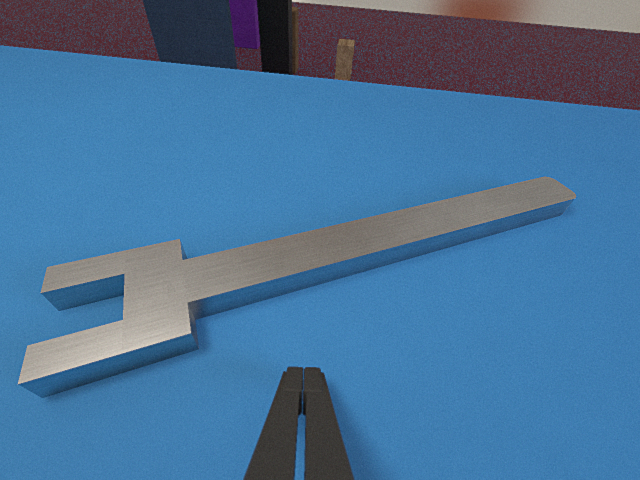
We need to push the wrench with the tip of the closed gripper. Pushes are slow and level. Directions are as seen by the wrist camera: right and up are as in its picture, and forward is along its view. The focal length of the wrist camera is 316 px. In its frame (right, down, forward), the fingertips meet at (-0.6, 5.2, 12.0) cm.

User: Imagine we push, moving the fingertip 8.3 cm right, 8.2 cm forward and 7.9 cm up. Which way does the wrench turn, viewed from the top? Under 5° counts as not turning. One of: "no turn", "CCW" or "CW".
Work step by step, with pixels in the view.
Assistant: The push goes from (303, 377) to (440, 196).
In the view, it goes mostly up.
The center of mass is at (340, 250).
The push's line passes right of the center of mass.
Pushing up, right of the center of mass, turns it counterclockwise.
Answer: CCW
